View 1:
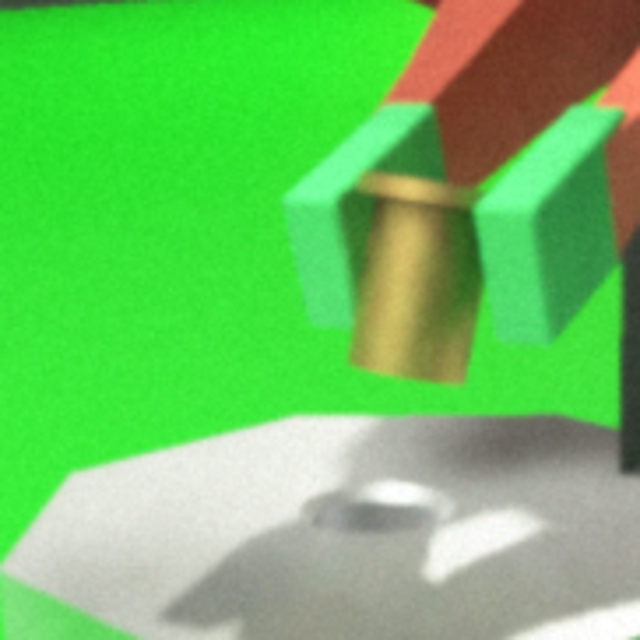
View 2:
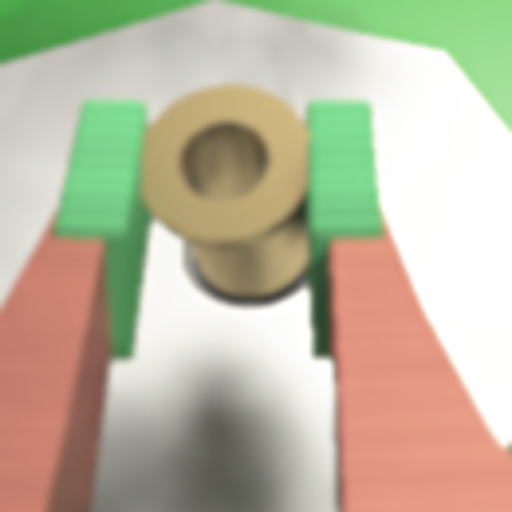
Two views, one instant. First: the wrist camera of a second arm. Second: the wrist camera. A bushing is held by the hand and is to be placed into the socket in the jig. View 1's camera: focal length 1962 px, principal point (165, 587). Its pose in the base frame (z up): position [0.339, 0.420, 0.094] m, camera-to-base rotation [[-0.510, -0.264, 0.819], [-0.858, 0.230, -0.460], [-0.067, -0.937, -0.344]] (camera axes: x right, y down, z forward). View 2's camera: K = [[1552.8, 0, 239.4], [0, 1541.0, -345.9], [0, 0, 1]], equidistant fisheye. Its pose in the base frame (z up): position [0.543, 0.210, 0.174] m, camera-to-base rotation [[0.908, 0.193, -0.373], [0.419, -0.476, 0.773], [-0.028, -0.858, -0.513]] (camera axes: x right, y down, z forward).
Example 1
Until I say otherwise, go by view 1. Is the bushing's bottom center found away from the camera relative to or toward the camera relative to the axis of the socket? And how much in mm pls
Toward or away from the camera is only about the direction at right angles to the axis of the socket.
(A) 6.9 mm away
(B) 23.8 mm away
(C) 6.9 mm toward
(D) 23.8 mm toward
A
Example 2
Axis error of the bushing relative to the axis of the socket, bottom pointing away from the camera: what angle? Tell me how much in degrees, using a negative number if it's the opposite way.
-9
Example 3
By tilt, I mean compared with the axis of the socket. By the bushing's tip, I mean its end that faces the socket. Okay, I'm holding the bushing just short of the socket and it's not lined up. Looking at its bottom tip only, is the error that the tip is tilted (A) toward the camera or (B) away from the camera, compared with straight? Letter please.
A
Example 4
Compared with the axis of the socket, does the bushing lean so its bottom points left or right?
left
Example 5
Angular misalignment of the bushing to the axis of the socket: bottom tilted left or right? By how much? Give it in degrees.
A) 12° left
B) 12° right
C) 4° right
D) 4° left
A
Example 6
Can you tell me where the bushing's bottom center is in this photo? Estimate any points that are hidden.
(405, 372)
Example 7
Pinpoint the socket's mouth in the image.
(376, 507)
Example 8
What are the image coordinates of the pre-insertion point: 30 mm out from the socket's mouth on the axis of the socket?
(367, 216)
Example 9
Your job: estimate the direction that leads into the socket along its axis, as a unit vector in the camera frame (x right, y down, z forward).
[0.07, 0.94, 0.34]
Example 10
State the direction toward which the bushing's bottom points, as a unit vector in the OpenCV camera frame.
[-0.16, 0.96, 0.22]
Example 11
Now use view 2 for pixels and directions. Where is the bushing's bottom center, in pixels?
(252, 241)
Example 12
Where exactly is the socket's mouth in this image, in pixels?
(251, 253)
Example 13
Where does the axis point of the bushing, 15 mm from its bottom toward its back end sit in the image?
(231, 181)
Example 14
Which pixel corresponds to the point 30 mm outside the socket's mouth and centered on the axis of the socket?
(244, 76)
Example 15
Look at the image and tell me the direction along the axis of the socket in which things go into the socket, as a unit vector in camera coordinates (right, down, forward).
[0.03, 0.86, 0.51]
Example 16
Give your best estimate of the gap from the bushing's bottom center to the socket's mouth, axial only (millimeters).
12.4 mm
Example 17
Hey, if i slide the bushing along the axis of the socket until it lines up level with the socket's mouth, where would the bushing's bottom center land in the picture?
(254, 307)
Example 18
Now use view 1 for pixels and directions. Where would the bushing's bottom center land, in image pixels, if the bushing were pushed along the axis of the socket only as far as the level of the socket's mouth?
(408, 486)
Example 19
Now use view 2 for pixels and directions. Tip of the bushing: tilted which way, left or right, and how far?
7° to the right
